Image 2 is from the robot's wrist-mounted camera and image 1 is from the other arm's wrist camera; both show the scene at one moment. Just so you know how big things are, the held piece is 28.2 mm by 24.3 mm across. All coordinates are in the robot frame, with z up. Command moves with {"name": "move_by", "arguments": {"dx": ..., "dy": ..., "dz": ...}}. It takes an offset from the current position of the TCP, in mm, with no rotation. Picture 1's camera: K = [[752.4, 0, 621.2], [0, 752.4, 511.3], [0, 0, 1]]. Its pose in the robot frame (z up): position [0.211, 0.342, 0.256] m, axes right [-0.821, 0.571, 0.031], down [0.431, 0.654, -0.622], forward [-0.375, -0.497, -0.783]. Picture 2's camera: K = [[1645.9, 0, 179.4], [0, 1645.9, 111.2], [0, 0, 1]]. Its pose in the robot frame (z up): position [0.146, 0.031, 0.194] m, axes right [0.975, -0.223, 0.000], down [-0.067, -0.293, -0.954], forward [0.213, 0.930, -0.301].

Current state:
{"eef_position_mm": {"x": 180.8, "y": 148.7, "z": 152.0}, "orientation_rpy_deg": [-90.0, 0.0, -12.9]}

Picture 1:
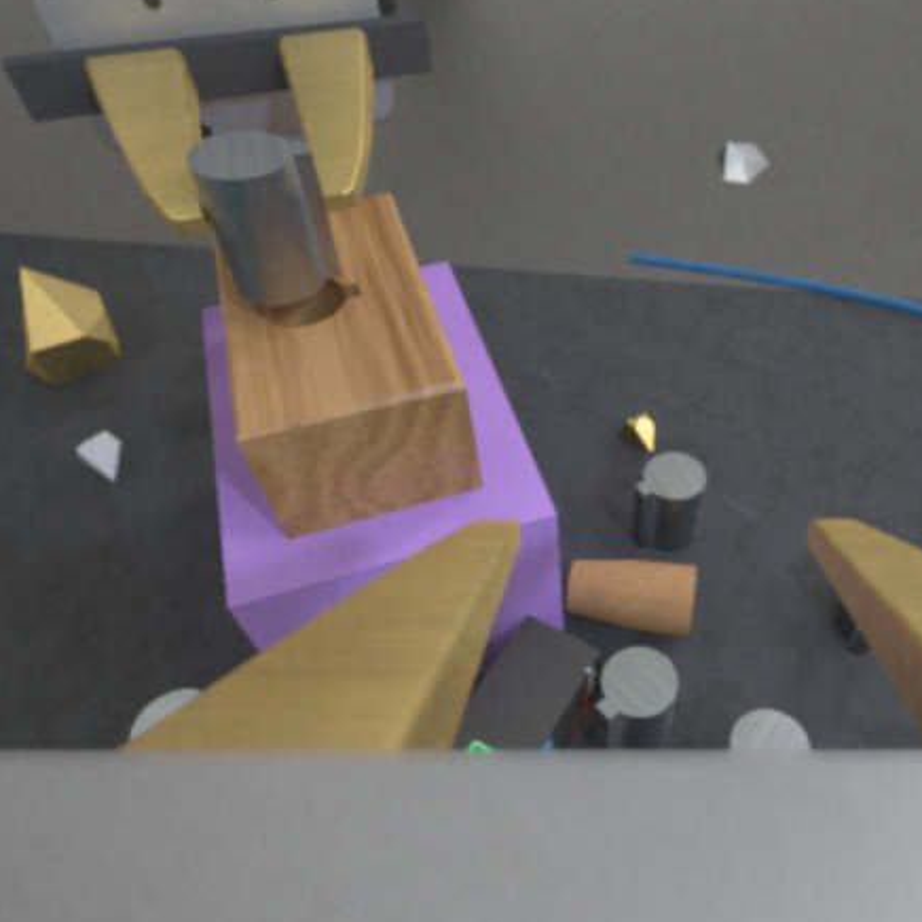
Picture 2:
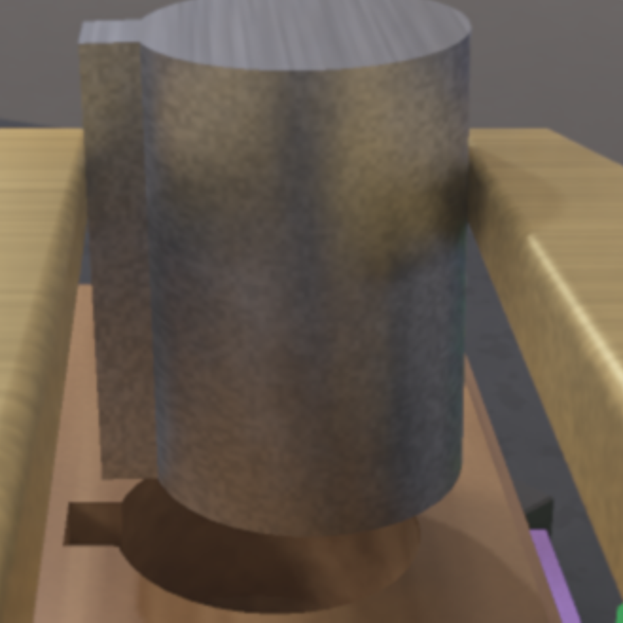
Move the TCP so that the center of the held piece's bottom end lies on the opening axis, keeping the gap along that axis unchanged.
{"name": "move_by", "arguments": {"dx": -2.7, "dy": 1.8, "dz": 0.0}}
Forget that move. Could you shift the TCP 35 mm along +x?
{"name": "move_by", "arguments": {"dx": 35.0, "dy": 0.0, "dz": 0.0}}
